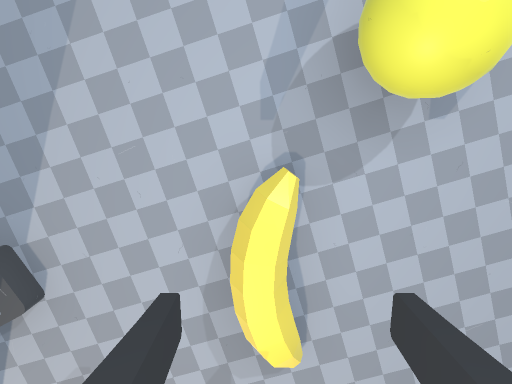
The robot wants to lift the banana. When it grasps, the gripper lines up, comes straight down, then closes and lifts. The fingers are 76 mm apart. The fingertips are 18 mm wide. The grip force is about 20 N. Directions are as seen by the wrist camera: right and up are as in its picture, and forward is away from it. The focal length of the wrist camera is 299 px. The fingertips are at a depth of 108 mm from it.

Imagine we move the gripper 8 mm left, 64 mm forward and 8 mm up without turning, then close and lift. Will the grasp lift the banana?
Yes.
